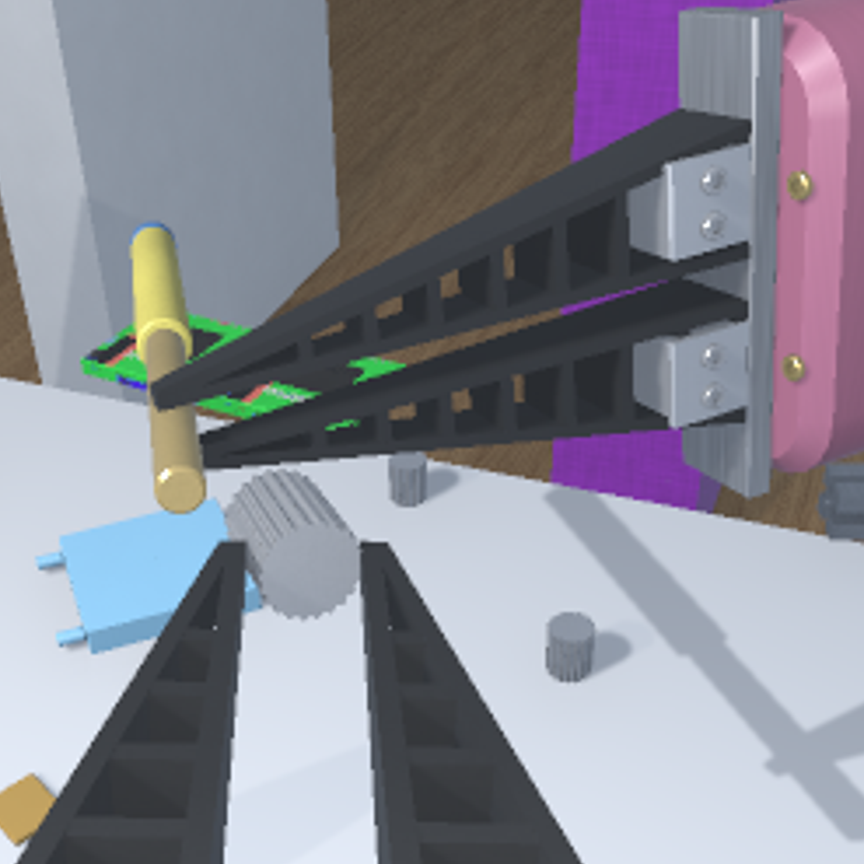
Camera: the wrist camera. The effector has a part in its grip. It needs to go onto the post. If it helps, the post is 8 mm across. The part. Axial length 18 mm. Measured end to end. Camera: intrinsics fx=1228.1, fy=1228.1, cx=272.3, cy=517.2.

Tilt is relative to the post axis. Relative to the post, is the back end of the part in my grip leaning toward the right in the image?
Yes
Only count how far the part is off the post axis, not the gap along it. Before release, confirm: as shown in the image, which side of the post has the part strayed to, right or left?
Right
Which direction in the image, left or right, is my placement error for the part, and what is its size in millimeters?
Right, 12.9 mm
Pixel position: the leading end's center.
(274,515)
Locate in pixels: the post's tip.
(180,492)
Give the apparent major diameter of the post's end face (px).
44 px
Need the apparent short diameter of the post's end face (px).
40 px
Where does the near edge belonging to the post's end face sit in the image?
(176,472)
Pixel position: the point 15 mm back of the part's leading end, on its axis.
(305,562)
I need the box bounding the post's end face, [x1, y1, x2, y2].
[158, 472, 202, 511]
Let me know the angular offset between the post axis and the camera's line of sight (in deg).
25 degrees
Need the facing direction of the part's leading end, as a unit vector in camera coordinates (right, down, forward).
[-0.28, -0.42, 0.86]
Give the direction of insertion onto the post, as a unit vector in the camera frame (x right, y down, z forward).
[-0.11, -0.44, 0.89]
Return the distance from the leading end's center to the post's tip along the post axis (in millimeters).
9.4 mm
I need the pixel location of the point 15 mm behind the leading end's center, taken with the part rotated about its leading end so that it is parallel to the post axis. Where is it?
(287,564)
